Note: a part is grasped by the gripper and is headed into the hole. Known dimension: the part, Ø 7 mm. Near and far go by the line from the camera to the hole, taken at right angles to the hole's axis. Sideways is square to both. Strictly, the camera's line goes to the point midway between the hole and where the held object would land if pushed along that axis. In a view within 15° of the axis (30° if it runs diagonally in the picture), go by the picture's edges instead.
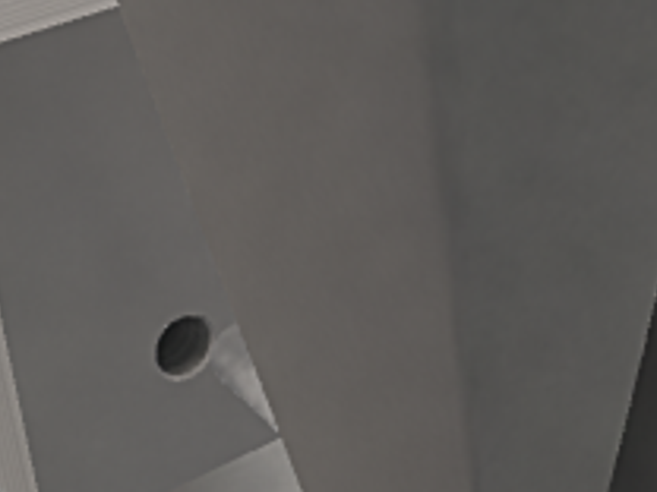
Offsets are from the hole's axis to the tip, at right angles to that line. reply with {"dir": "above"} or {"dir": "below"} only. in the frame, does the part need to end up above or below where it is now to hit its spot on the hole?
{"dir": "below"}
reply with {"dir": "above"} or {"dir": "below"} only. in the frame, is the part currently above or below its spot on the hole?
{"dir": "above"}
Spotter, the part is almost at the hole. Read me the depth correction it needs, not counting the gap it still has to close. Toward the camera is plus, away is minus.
-5 mm
